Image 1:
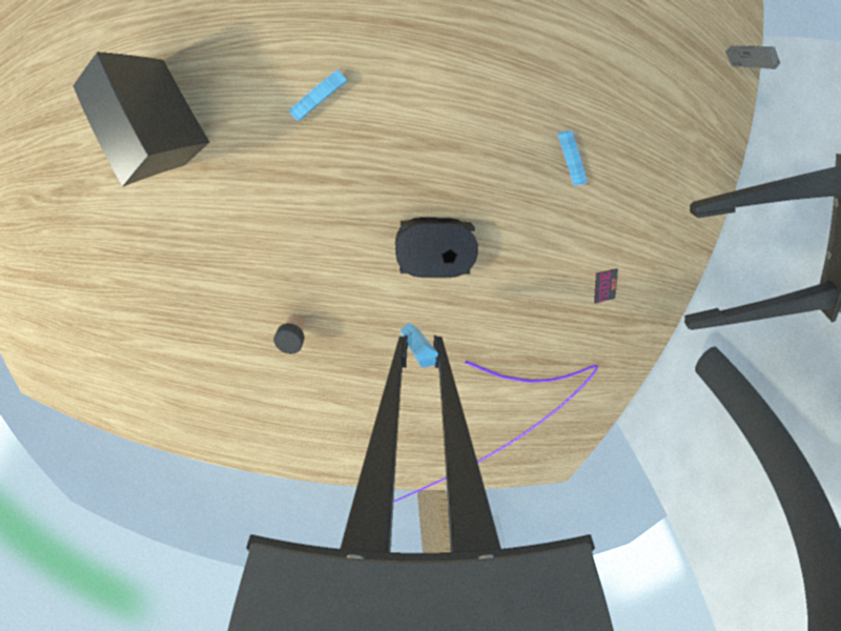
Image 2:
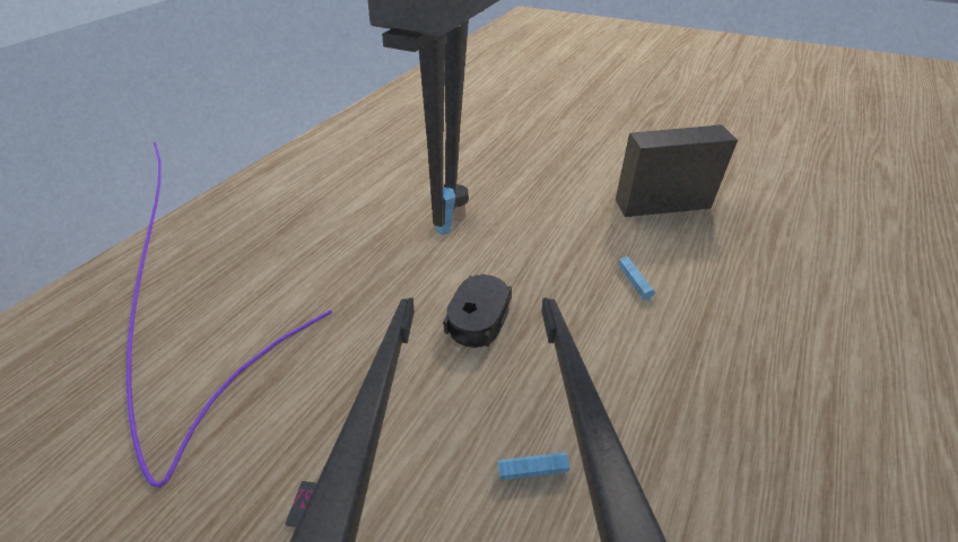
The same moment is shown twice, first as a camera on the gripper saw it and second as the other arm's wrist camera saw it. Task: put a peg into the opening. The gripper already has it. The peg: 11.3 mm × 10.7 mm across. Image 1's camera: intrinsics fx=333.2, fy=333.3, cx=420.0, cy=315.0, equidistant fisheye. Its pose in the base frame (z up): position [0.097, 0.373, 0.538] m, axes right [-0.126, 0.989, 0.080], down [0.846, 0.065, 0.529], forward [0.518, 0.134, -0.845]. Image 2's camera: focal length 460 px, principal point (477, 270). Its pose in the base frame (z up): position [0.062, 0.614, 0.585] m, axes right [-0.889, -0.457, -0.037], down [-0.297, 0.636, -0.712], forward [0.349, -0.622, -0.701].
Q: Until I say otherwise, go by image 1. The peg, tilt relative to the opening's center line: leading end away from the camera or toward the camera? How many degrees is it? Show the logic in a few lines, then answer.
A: Leading end at (409, 331)
30 mm back along its center line: (421, 350)
If it were straight, that would be at (412, 362)
The difference has a component of 8.8 px toward the camera
At about 1.44 px/mm, that's 8.8 / 1.44 = 6.1 mm
Its rear end leans asin(6.1 / 30) = 12° that way, so its leading end points away from the camera
=> Away, 12 deg
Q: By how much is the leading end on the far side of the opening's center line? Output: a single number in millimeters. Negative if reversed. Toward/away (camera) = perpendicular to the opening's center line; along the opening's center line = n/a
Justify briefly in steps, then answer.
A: Image 1: leading end at (409, 331), opening at (449, 256)
Image 2: leading end at (442, 229), opening at (469, 307)
Let g be the gap along the axis, d the offset away from image 1's camera, and s the offset to the right in image 1
s ≈ -36.4 mm
In image 1 it looks 32.6 mm out along the axis: 0.41 g + 0.9 d + 0.18 s = 32.6
In image 2 it looks 59.5 mm out along the axis: 0.66 g + 0.15 d - 0.74 s = 59.5
Solving: g = 44.0 mm, d = 23.5 mm
=> 23.5
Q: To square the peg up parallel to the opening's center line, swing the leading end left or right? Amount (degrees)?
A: Right, 13 deg
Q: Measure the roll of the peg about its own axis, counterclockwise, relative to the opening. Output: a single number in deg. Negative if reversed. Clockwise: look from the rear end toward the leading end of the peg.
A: 2
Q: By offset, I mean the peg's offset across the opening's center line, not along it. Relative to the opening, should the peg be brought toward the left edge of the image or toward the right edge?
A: It should be brought toward the right edge.
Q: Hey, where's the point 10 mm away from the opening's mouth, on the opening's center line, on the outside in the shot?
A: (451, 262)
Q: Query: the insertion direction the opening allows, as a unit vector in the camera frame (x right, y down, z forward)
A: [-0.08, -0.53, 0.84]
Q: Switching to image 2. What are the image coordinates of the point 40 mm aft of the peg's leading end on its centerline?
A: (447, 194)
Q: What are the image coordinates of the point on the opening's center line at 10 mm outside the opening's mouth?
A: (469, 298)
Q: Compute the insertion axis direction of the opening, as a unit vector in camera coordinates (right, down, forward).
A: [0.04, 0.71, 0.70]
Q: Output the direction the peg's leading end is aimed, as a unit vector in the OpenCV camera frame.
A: [-0.14, 0.50, 0.85]
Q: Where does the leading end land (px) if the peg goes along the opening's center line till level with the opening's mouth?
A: (447, 271)
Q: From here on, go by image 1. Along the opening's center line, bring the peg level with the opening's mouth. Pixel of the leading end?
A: (406, 297)
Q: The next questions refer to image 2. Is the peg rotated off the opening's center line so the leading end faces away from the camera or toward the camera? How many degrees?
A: Away, 16 deg
